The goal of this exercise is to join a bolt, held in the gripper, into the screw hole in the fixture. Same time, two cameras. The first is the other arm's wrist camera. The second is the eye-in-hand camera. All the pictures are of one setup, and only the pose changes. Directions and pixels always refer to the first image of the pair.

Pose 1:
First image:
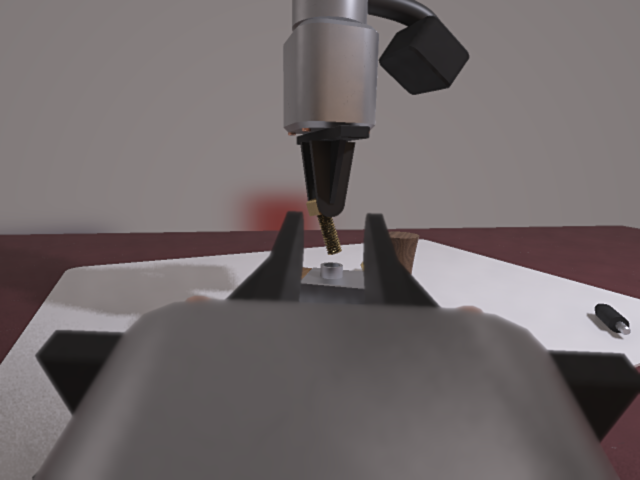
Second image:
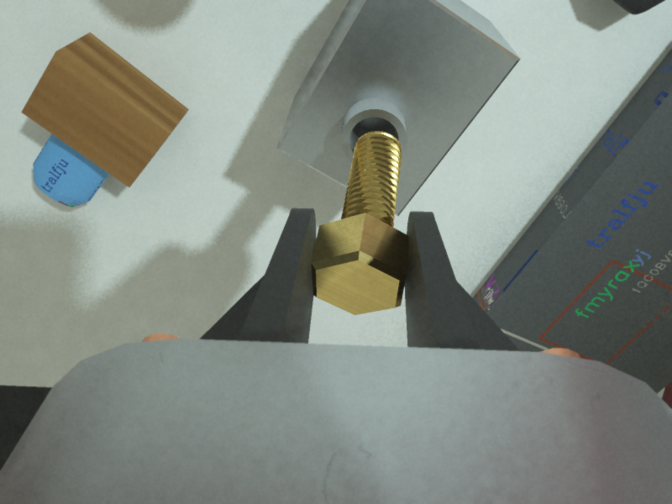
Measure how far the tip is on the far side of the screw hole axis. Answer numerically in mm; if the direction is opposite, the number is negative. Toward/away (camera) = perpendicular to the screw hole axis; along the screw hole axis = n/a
0
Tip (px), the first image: (334, 252)
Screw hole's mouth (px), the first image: (331, 265)
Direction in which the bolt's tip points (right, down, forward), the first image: [0.28, 0.94, 0.18]

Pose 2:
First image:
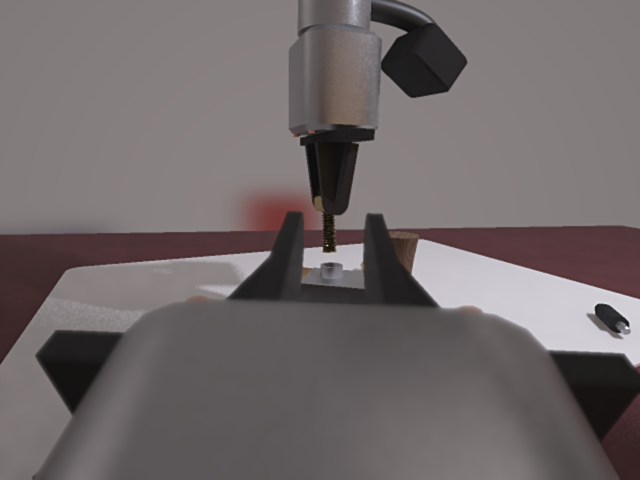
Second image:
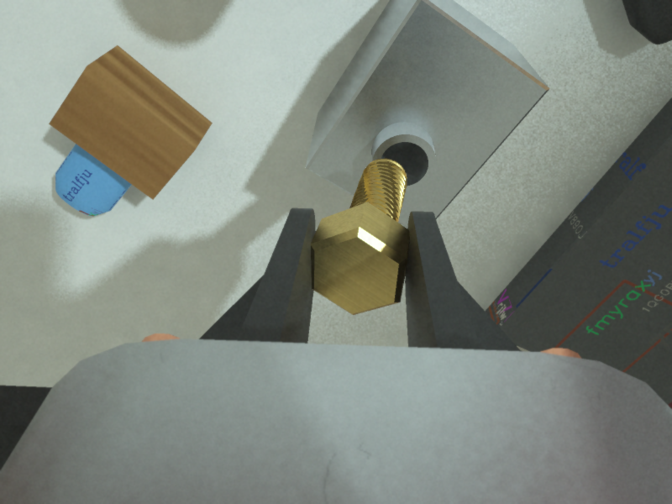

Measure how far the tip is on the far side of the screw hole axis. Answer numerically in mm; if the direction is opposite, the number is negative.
4
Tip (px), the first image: (329, 252)
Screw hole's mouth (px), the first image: (331, 265)
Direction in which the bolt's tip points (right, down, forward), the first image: [0.03, 1.00, 0.06]

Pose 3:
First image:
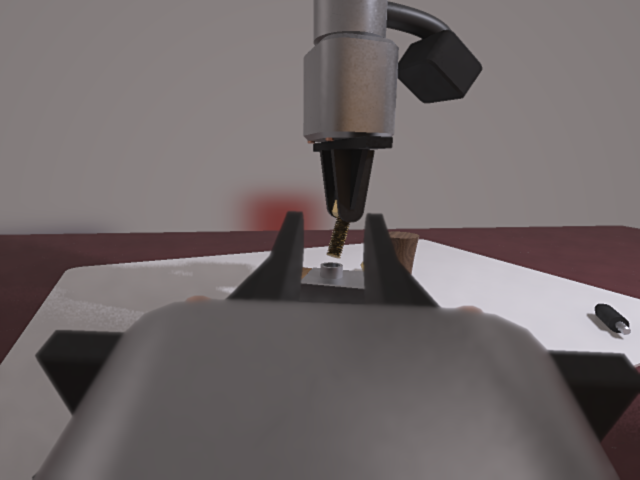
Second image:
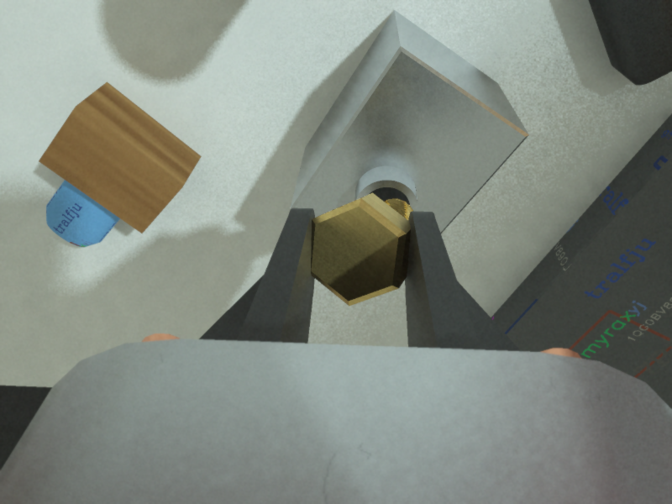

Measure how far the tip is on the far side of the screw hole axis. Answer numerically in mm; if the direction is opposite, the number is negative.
-1
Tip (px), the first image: (333, 256)
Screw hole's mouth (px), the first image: (331, 265)
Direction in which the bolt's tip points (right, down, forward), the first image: [-0.28, 0.95, -0.15]
